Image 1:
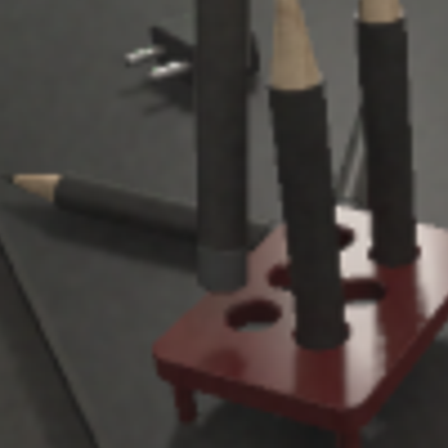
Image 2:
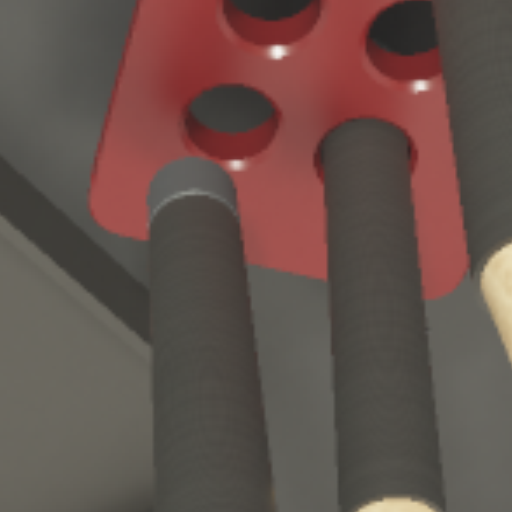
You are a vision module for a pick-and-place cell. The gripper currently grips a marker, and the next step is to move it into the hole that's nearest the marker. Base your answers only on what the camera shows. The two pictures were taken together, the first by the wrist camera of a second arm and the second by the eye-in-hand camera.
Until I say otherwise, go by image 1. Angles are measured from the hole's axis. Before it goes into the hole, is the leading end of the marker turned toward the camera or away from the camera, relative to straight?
toward
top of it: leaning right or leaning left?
right
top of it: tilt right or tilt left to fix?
left
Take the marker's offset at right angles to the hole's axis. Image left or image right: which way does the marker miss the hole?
Image left
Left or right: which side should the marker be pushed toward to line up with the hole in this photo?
right
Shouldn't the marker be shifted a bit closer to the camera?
No
